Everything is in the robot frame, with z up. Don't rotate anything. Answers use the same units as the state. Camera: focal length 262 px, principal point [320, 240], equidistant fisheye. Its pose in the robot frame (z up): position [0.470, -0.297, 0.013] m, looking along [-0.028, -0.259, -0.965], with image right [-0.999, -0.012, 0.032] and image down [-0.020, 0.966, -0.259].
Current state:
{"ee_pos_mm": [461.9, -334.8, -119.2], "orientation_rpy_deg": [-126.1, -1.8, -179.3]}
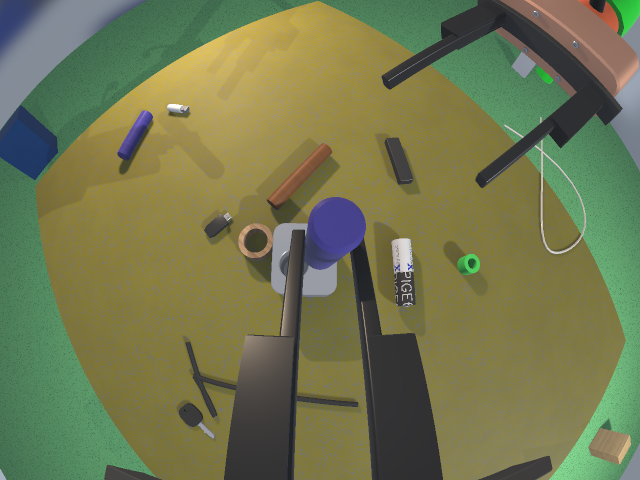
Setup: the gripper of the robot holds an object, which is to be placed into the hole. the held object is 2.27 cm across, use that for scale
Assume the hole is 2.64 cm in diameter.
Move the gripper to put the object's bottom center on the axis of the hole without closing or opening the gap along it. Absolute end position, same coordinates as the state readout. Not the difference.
[483.7, -337.2, -119.2]
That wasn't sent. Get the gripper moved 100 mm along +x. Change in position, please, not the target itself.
[100.0, 0.0, 0.0]
